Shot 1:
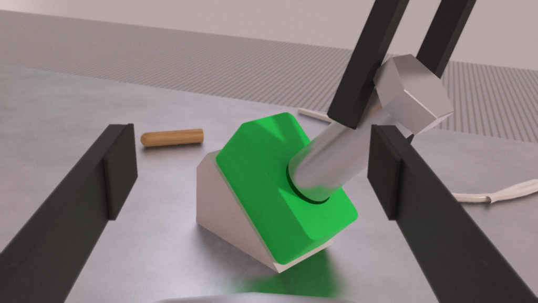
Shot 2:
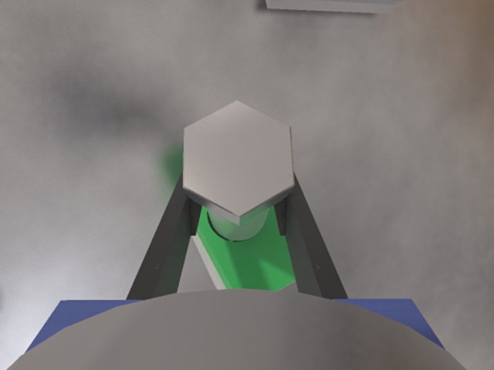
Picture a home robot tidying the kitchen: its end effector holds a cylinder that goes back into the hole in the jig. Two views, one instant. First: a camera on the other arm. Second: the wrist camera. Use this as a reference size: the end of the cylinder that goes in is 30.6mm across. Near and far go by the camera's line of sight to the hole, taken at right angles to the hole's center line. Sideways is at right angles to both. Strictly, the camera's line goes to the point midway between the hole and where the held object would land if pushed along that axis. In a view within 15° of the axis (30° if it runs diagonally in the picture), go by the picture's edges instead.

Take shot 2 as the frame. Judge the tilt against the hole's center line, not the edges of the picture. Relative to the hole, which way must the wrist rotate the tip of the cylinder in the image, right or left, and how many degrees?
Left, 5 degrees
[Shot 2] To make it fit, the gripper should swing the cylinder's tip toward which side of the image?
Left
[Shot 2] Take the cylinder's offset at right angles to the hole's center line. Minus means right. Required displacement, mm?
1.2 mm
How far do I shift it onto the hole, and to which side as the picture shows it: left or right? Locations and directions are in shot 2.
1.2 mm to the left
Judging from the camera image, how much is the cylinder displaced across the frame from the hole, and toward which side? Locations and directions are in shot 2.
1.2 mm toward the right
